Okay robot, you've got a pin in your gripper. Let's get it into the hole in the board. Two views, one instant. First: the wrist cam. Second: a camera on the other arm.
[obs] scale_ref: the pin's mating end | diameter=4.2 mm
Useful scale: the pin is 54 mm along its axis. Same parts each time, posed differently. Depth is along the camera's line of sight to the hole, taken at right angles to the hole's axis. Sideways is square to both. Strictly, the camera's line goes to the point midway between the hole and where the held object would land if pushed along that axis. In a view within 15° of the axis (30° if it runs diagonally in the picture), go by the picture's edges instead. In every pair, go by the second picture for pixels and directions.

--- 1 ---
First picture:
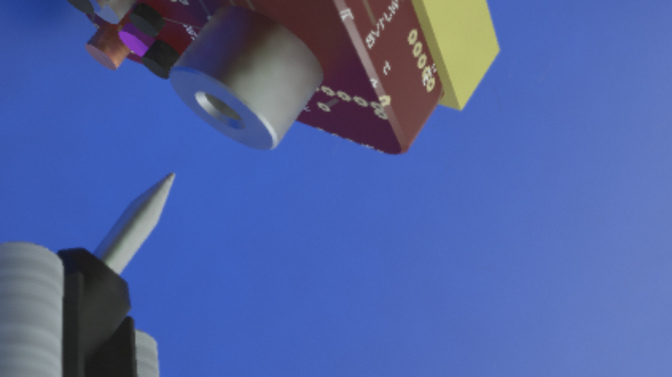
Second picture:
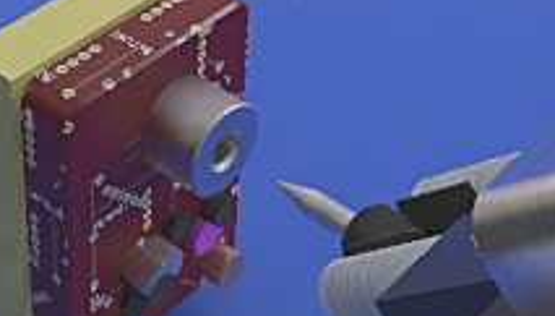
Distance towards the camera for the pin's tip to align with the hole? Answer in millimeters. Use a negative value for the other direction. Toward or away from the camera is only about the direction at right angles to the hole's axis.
0
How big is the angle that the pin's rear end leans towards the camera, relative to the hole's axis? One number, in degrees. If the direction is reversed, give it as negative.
0
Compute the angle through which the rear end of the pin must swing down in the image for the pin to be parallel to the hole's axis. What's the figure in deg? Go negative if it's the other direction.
0
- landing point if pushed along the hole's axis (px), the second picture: (226, 151)
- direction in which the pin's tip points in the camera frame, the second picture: [-0.70, -0.36, 0.62]

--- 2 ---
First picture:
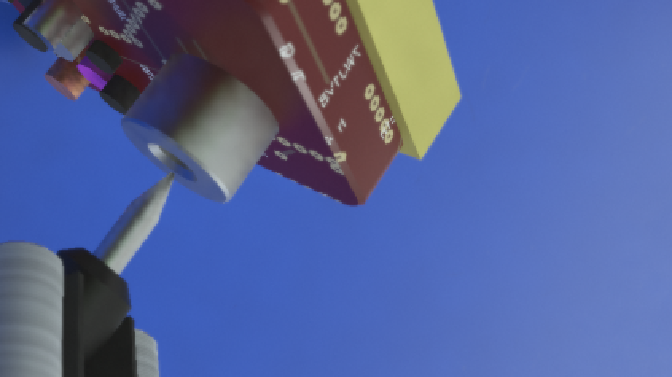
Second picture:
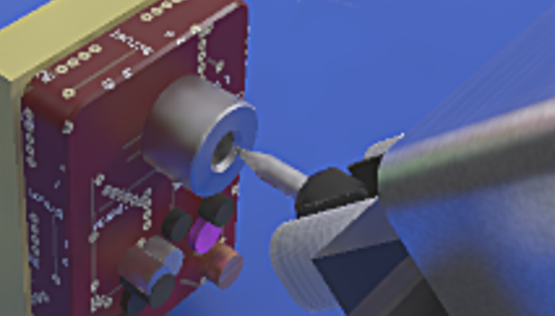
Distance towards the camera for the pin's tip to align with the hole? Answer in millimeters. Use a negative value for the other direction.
1
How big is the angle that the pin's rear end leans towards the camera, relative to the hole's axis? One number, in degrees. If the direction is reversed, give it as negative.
0
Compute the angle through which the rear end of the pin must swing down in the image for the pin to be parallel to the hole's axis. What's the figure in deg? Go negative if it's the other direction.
0
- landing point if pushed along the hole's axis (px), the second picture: (232, 146)
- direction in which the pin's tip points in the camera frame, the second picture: [-0.70, -0.36, 0.62]

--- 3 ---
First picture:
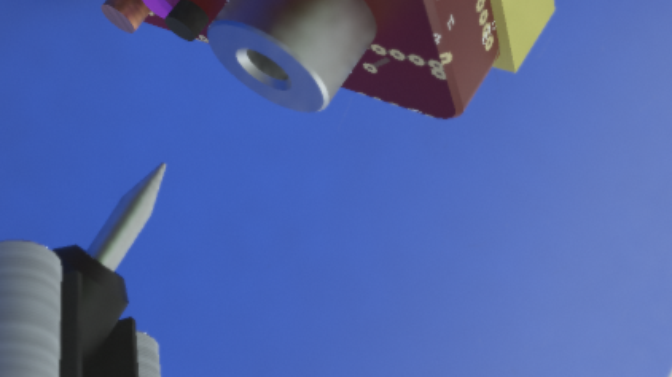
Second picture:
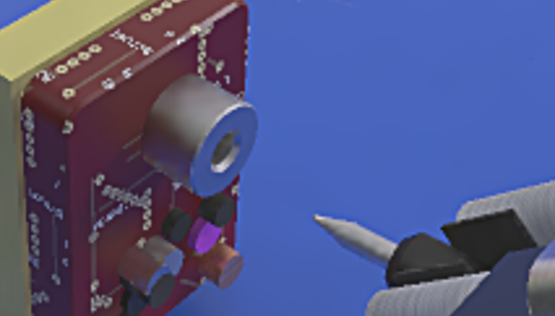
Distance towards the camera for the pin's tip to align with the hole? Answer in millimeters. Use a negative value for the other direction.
7
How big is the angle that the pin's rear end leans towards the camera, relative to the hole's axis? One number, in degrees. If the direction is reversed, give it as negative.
-4
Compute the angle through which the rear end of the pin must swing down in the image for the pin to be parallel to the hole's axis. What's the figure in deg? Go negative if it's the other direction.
4
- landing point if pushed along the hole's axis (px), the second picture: (237, 170)
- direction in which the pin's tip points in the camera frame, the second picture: [-0.77, -0.32, 0.55]

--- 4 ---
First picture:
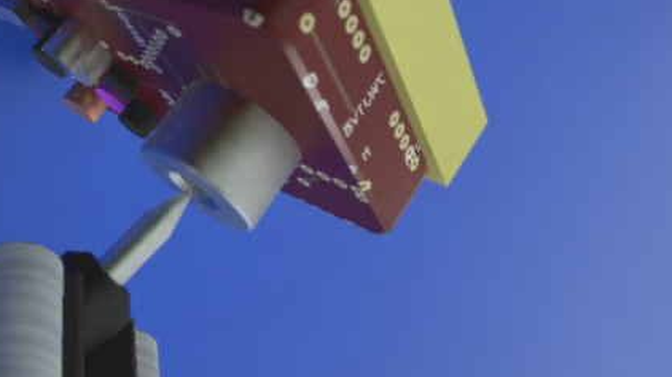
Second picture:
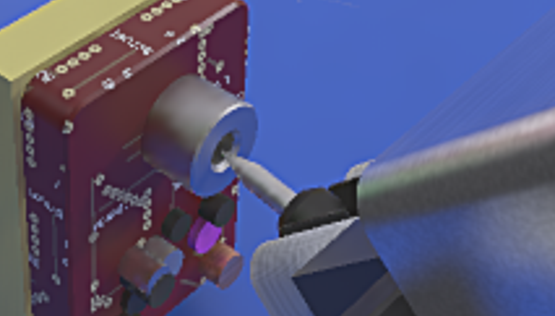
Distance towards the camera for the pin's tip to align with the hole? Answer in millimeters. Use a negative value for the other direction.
-1
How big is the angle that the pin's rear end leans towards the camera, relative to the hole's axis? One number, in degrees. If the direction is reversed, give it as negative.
-8
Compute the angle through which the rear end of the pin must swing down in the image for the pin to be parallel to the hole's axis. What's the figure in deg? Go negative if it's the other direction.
-7
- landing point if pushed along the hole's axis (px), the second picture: (221, 151)
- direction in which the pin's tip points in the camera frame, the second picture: [-0.69, -0.51, 0.51]

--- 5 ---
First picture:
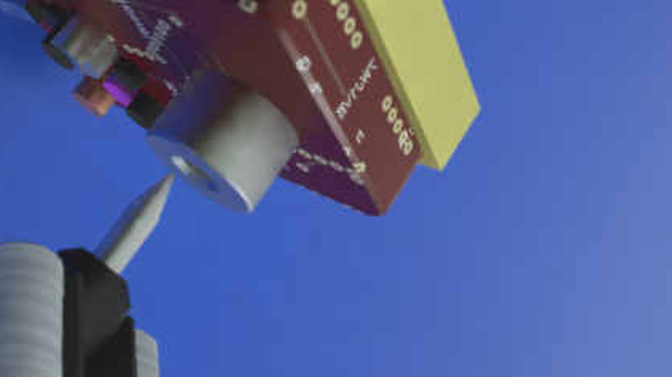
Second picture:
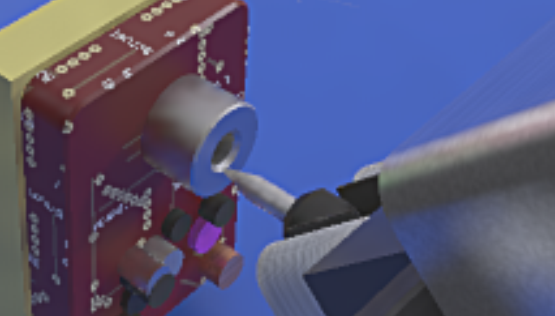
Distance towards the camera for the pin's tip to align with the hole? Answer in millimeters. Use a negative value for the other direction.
-2
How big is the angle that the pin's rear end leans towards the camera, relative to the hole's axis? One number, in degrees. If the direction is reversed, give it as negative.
0
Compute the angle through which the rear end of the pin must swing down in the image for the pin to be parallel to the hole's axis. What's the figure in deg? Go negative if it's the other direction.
0
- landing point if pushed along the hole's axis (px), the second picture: (212, 162)
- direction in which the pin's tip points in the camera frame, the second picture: [-0.70, -0.36, 0.62]

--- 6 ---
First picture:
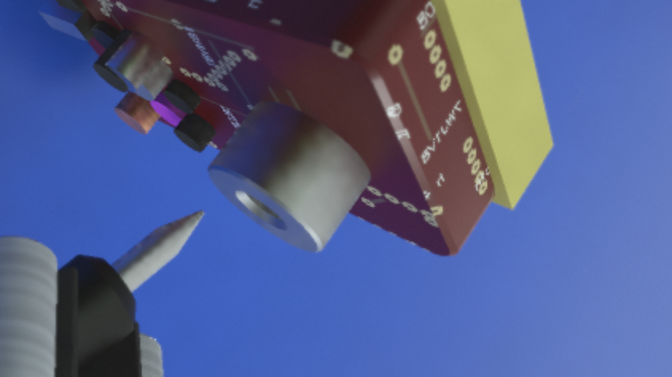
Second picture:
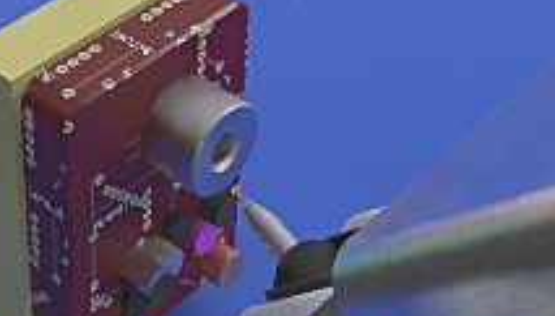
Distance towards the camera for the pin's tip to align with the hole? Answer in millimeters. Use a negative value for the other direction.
4
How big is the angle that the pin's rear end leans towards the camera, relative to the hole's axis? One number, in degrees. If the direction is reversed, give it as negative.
6
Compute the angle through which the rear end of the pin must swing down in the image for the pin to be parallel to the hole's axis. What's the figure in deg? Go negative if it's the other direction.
-14
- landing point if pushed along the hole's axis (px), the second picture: (219, 183)
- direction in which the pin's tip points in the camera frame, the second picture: [-0.50, -0.51, 0.70]
